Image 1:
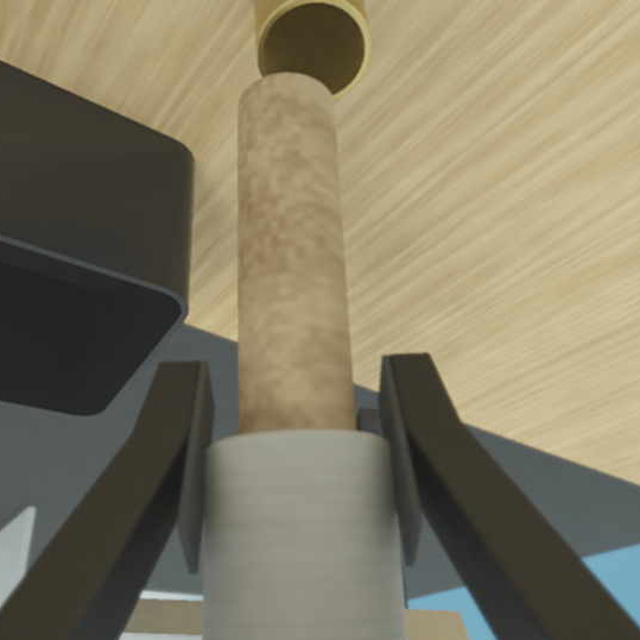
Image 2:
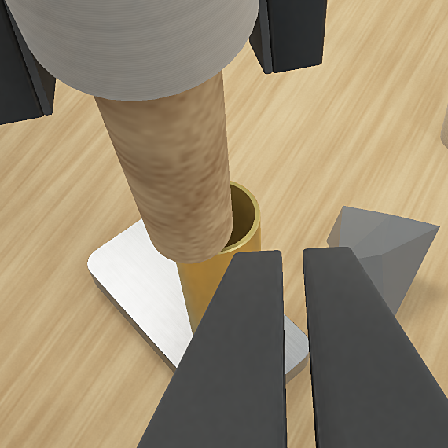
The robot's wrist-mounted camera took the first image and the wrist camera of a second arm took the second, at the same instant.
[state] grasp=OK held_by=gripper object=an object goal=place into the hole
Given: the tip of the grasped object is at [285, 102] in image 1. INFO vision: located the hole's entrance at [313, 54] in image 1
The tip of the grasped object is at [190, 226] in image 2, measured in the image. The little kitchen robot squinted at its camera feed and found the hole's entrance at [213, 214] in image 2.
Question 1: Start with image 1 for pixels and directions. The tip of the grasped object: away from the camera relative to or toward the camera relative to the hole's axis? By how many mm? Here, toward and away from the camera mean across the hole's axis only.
away, 7 mm

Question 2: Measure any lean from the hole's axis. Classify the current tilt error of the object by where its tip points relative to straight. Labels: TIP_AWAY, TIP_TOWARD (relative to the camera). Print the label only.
TIP_TOWARD

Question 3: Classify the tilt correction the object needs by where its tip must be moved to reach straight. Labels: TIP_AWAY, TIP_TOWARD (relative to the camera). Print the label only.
TIP_AWAY

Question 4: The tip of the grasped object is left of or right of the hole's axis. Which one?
left

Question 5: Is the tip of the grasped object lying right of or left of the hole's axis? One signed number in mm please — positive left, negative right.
+7

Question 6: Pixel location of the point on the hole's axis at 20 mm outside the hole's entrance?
[321, 115]

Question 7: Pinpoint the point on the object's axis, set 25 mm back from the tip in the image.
[289, 201]

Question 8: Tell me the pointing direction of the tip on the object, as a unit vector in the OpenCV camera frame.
[-0.03, -0.94, 0.34]

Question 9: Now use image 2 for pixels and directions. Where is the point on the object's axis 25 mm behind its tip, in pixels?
[180, 179]

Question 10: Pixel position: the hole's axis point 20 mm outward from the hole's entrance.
[207, 163]

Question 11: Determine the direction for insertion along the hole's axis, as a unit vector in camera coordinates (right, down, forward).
[0.03, 0.51, 0.86]

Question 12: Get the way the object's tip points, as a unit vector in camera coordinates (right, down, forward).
[0.01, 0.32, 0.95]

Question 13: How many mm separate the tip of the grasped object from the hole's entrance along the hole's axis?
6 mm

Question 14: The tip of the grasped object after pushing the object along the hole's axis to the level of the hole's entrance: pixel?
[193, 240]

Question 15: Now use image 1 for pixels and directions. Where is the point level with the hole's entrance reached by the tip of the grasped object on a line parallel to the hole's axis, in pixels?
[284, 86]

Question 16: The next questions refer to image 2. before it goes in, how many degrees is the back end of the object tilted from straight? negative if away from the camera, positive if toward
+11.9°

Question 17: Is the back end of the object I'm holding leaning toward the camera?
Yes.
